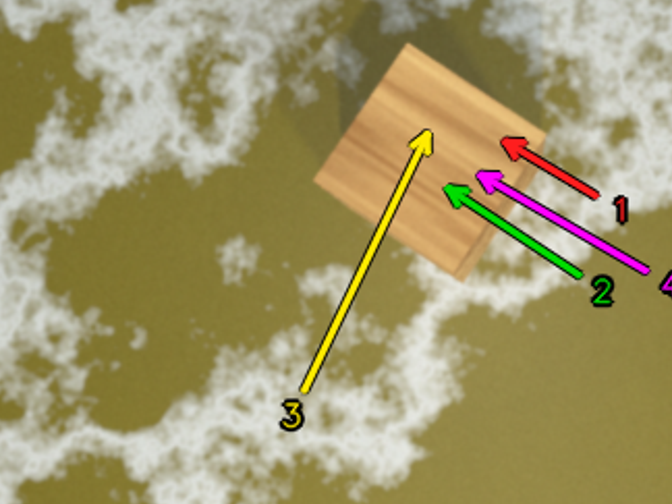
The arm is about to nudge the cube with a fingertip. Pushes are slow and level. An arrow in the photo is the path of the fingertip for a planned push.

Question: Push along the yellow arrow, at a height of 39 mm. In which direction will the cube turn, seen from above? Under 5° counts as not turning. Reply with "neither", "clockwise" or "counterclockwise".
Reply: clockwise
